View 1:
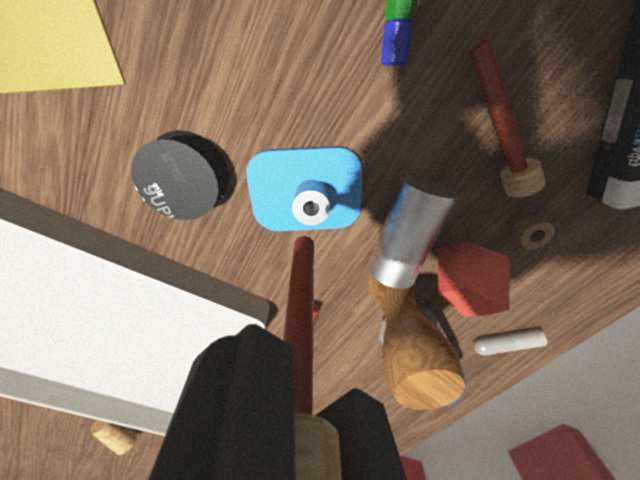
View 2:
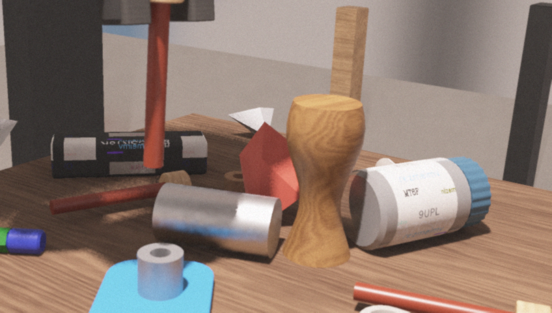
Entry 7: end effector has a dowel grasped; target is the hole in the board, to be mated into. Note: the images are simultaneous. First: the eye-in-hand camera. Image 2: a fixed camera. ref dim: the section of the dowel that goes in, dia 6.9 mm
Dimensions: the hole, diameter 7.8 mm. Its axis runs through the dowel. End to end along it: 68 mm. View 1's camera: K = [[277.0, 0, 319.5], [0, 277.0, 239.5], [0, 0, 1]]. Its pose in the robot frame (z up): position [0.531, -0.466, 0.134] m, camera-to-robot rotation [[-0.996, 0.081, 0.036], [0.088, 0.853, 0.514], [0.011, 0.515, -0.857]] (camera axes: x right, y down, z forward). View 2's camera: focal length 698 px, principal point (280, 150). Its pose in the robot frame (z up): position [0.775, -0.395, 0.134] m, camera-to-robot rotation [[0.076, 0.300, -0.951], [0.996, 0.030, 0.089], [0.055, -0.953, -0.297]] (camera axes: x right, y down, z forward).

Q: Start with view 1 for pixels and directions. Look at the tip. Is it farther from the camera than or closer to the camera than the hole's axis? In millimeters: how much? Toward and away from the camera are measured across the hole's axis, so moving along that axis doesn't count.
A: closer, 2.2 mm

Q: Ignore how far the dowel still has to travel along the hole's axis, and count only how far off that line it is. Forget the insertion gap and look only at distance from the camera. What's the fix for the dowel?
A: Move it away from the camera.

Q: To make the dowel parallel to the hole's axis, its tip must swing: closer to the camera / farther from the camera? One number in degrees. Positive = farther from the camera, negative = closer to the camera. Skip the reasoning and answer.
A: 2

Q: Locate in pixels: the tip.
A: (304, 244)

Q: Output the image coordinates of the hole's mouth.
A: (311, 208)

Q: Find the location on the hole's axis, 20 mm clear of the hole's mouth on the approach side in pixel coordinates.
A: (310, 230)

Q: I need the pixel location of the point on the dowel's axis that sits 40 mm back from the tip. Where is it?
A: (297, 346)

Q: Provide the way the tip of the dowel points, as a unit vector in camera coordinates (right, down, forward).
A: [-0.01, -0.55, 0.84]

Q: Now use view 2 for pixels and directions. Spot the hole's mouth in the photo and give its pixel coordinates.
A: (160, 252)

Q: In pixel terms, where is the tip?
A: (153, 164)

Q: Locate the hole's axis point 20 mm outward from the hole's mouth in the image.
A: (160, 202)

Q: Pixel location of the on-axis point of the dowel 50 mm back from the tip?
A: (159, 21)

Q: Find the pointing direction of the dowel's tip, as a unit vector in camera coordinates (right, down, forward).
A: [-0.09, 0.95, 0.30]

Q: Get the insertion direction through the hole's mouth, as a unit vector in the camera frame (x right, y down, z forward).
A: [-0.05, 0.95, 0.30]

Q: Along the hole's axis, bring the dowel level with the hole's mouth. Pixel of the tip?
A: (153, 254)

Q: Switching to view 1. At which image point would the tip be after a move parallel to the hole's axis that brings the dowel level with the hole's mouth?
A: (307, 203)
